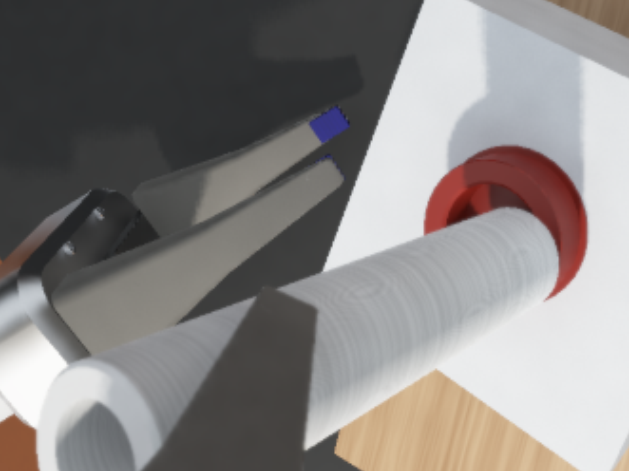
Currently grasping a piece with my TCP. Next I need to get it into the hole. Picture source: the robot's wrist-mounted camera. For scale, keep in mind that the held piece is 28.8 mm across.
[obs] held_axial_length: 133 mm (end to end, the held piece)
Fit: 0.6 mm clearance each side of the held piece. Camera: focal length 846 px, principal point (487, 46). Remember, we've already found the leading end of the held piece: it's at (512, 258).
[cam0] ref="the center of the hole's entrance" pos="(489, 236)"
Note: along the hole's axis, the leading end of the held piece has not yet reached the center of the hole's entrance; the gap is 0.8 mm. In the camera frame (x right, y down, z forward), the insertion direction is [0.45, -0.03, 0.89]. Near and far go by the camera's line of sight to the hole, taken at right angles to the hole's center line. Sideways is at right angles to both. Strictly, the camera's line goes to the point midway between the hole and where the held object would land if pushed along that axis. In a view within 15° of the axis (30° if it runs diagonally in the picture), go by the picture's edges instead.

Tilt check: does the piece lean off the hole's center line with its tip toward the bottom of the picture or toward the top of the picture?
down
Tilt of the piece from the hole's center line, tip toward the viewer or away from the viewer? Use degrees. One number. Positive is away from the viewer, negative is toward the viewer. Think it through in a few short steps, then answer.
If it were straight, the piece would be seen about 29° from end-on
It's seen about 31° from end-on
Its tail end leans 31 - 29 = 2° away from the viewer, so its tip points toward the viewer
So: -2
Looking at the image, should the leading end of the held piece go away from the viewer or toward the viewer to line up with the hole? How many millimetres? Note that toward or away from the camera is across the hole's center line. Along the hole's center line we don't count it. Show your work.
Tip at (512, 258), hole at (489, 236)
Gap along the axis ≈ 0.8 mm
Pushed straight in, it lands at (513, 257)
Its miss has a component of 11.5 px toward the viewer
Scale that way ≈ 3.06 px/mm
Offset = 11.5 / 3.06 = 3.8 mm
So: away, 3.8 mm
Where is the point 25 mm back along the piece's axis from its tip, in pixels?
(467, 279)
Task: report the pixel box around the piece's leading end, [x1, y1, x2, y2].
[468, 207, 558, 309]
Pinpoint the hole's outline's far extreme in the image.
(450, 258)
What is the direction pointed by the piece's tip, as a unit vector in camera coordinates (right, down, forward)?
[0.48, 0.00, 0.87]
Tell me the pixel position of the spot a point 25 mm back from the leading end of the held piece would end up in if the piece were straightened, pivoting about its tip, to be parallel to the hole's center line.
(471, 282)
